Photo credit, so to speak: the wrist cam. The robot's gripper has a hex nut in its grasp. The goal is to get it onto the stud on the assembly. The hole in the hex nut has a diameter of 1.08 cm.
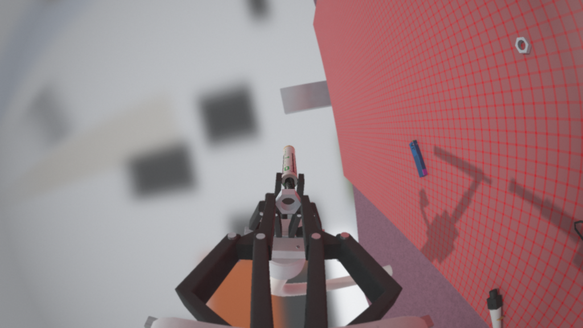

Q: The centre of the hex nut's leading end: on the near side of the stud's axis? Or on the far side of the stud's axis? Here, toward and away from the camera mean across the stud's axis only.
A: Near side

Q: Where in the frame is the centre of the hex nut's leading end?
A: x=288, y=198

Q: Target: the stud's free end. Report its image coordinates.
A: x=289, y=193

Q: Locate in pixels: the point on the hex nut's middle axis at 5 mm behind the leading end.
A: x=288, y=201

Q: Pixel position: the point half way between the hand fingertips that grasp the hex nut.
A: x=288, y=202

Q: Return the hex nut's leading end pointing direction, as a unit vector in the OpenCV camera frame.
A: [-0.01, -0.34, 0.94]

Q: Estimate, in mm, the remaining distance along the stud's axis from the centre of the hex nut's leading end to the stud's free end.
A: 28.1 mm

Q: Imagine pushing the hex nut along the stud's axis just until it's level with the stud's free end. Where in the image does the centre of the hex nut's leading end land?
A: x=288, y=182

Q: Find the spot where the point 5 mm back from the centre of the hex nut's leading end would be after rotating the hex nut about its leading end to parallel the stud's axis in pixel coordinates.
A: x=288, y=201

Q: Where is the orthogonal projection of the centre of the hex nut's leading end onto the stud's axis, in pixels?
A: x=290, y=210

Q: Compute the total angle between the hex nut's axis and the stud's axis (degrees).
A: 0
